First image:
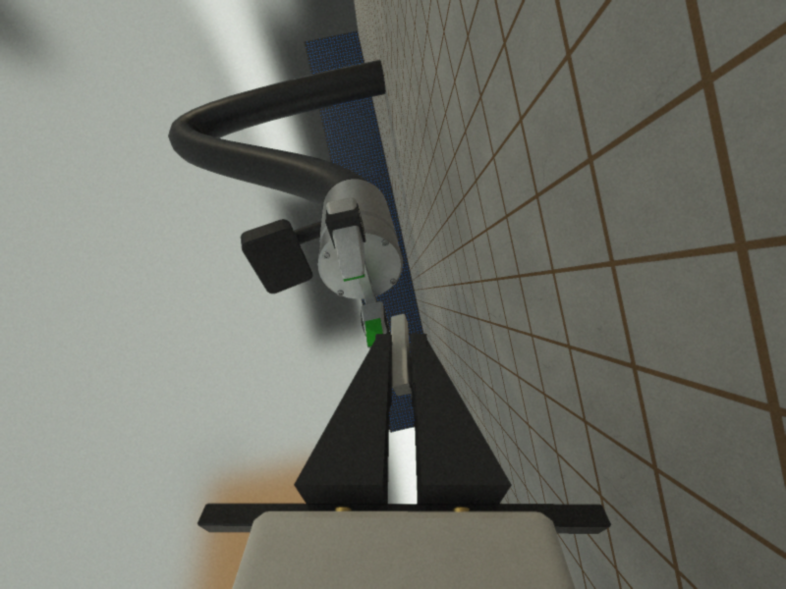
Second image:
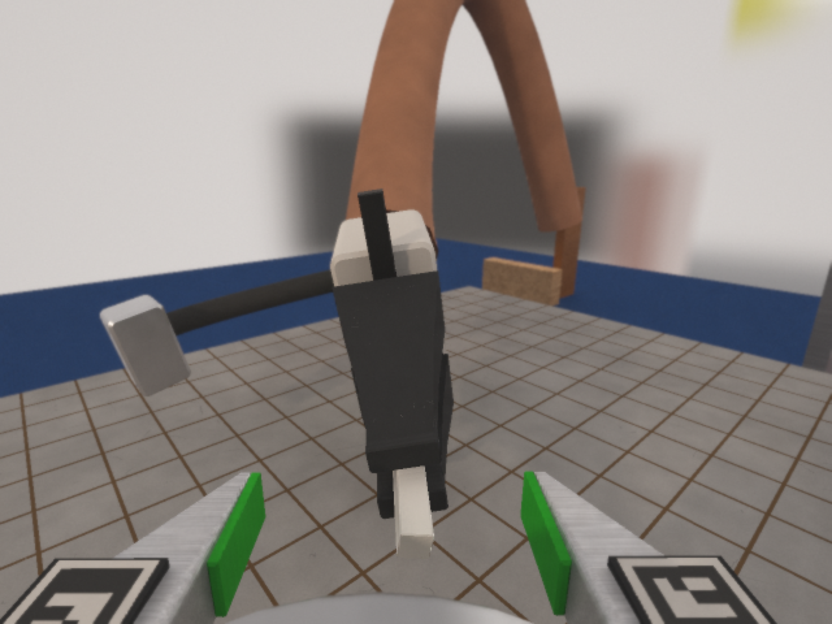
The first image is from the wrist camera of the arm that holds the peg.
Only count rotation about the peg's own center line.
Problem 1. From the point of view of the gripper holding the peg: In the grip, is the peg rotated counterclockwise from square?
Yes

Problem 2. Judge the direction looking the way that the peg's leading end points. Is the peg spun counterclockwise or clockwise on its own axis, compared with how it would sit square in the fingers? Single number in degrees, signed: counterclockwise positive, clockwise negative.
16

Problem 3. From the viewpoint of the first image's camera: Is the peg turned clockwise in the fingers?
No

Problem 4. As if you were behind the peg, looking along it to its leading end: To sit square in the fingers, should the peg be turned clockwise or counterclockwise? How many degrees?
Clockwise, 16 degrees
